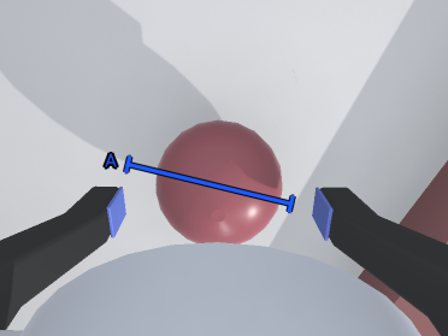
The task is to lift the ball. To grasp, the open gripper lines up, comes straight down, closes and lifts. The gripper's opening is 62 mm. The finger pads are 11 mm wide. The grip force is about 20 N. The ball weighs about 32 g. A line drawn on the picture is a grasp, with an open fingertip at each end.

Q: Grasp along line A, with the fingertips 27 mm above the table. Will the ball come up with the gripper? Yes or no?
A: Yes
